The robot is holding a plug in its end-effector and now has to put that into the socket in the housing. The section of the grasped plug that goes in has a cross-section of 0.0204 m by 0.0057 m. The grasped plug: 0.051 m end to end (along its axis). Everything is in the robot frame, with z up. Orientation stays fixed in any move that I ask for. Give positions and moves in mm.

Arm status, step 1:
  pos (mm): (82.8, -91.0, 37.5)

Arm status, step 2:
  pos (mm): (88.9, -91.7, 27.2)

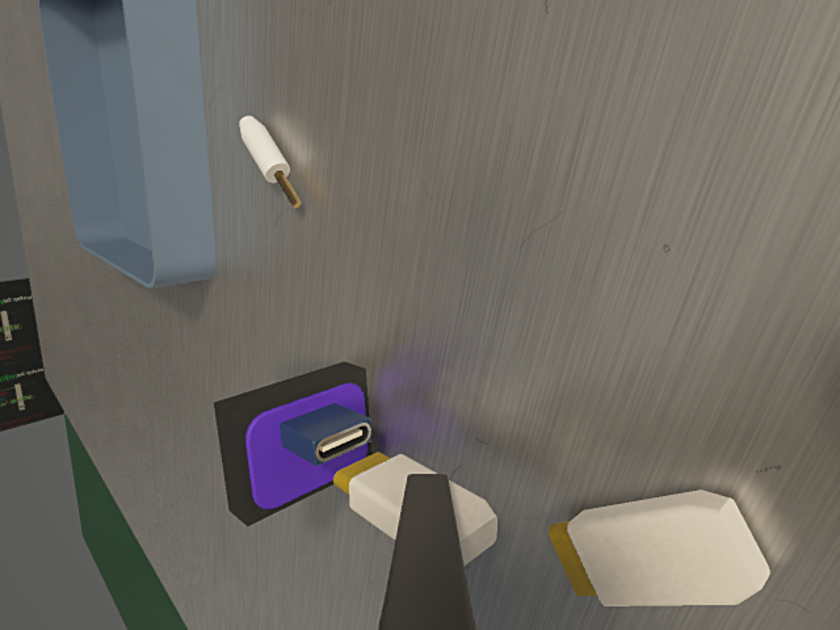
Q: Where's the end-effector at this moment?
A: (88.9, -91.7, 27.2)
